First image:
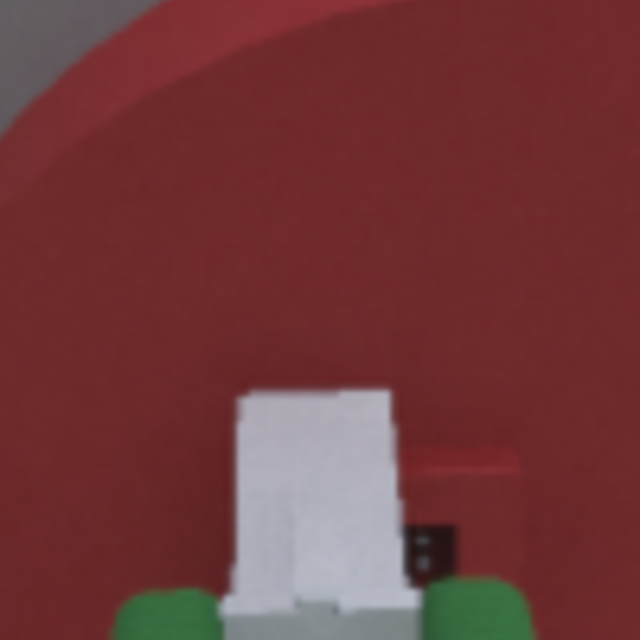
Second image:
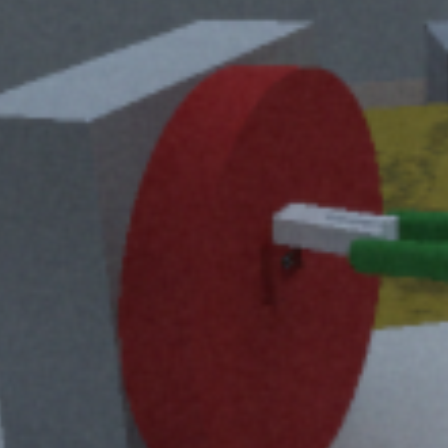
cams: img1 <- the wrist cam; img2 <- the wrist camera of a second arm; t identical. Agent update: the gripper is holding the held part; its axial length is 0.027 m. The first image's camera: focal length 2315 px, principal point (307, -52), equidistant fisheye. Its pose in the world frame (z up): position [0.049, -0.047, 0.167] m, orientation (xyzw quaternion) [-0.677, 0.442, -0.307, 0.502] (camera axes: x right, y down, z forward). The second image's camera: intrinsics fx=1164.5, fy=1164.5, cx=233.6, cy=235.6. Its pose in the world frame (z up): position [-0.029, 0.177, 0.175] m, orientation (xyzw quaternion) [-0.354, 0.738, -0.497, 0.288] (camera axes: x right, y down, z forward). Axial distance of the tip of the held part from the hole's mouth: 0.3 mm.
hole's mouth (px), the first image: (384, 563)
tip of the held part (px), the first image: (315, 427)
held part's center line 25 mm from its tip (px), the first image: (321, 632)
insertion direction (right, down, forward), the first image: [-0.01, -0.31, 0.95]
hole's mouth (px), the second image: (292, 262)
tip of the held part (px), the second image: (281, 222)
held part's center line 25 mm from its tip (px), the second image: (377, 237)
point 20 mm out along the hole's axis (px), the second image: (366, 272)
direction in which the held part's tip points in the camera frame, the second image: [-0.88, -0.15, 0.46]
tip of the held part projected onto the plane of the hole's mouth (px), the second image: (280, 222)
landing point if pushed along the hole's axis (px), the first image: (315, 425)
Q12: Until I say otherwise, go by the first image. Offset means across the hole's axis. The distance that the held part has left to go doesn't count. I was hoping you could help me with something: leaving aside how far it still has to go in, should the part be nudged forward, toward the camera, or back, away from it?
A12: back
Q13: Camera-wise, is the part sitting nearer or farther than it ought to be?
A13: nearer
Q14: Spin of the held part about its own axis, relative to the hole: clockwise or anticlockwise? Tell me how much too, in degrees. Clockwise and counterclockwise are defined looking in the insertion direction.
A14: 0°
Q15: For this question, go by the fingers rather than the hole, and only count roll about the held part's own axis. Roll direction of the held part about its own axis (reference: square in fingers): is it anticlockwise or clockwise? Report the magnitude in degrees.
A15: 0°
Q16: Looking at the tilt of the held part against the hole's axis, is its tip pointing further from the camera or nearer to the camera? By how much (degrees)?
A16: nearer, 3°
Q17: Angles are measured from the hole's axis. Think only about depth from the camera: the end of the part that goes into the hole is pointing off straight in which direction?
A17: Toward the camera
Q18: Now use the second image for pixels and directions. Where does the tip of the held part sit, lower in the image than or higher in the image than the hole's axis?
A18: higher
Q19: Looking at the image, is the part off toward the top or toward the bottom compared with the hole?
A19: It's off toward the top of the image.
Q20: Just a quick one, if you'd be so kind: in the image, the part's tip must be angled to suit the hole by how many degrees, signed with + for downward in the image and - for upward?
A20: +3°
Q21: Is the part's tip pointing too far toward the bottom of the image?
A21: No
